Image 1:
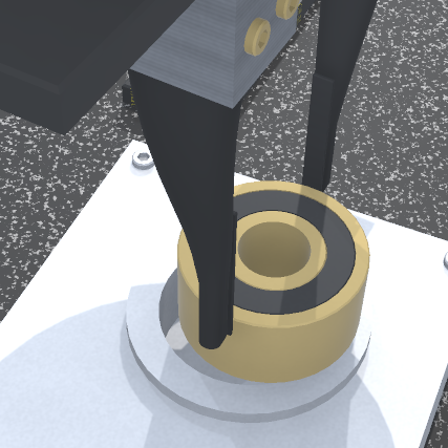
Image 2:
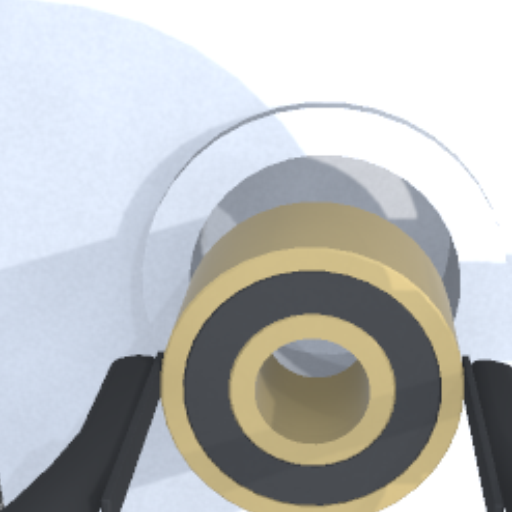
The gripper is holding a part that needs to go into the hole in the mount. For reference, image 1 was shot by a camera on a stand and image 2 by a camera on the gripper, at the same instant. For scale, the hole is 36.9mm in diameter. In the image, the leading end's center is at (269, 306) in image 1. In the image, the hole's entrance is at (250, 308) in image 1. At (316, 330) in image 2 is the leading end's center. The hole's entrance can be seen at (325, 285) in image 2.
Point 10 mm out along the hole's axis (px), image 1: (252, 277)
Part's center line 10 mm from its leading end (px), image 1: (272, 274)
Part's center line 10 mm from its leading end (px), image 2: (314, 363)
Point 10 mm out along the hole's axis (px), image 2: (323, 315)
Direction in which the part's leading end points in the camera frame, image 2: [0.00, -0.25, 0.97]
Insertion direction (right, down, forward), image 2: [0.00, -0.25, 0.97]
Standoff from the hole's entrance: 4.6 mm
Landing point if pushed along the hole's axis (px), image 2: (317, 316)
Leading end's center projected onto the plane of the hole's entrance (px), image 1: (268, 320)
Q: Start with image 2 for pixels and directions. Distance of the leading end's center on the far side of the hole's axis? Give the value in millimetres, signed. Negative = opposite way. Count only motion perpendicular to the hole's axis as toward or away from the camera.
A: 4.6
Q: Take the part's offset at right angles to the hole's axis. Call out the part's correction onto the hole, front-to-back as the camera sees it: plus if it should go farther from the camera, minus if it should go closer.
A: -4.6 mm
